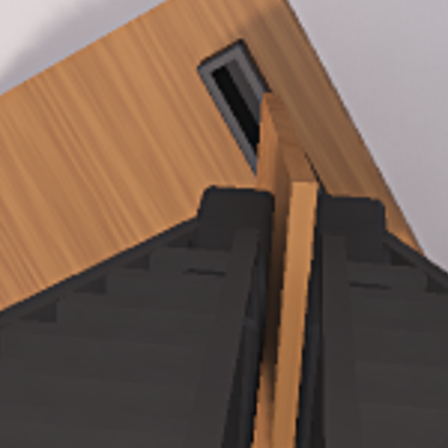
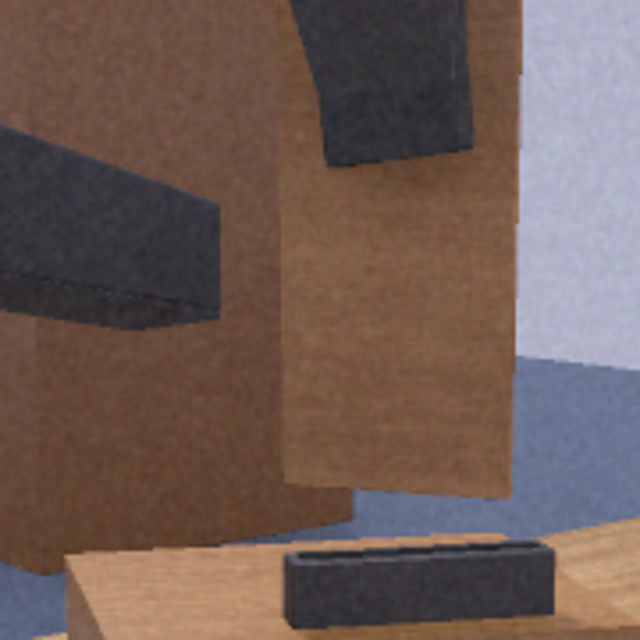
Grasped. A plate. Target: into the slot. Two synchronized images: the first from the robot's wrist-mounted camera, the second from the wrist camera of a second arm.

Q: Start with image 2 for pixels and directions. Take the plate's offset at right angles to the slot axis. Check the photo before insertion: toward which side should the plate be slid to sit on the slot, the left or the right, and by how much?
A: The right, 4 mm
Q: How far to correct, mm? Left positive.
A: -4 mm
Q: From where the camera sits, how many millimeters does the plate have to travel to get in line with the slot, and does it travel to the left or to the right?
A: 4 mm, to the right
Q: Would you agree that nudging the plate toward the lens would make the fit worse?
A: No
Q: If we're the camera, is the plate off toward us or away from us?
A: away from us
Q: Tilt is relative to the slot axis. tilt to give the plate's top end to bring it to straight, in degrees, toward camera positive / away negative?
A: -3.3°
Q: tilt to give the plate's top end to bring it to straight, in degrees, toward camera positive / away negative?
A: -3.3°
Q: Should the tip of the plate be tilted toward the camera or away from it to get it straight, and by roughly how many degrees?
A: Toward the camera, 3.3°
